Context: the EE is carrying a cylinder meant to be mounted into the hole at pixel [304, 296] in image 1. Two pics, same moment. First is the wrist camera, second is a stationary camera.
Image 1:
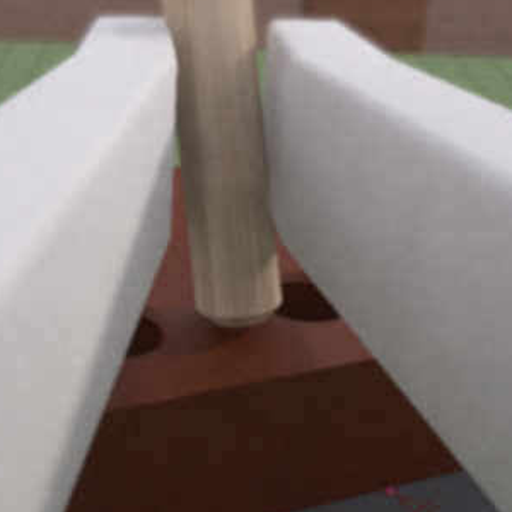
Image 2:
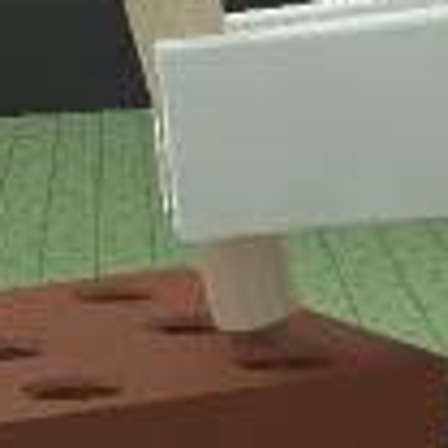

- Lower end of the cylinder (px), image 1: (240, 316)
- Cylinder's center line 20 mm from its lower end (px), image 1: (223, 161)
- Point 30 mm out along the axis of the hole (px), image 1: (323, 82)
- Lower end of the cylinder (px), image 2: (261, 325)
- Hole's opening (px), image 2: (196, 324)
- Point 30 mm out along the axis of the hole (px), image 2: (184, 80)
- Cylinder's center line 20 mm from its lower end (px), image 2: (219, 171)
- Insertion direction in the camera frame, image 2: [0.06, 0.97, 0.22]
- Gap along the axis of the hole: 1 mm
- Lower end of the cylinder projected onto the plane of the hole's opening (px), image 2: (262, 334)
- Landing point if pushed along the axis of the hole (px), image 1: (239, 324)
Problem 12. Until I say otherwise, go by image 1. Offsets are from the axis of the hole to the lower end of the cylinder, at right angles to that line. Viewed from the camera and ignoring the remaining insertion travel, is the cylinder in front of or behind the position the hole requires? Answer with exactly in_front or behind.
in_front
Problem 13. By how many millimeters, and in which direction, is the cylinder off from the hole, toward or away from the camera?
9 mm toward the camera
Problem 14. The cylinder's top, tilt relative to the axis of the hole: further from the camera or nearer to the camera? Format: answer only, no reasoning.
Further
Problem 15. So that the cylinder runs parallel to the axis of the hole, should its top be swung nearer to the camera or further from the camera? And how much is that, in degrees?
12° nearer
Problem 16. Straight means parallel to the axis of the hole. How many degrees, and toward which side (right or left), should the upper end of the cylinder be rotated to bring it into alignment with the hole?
10° to the right
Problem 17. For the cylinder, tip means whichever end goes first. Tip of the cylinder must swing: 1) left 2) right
1
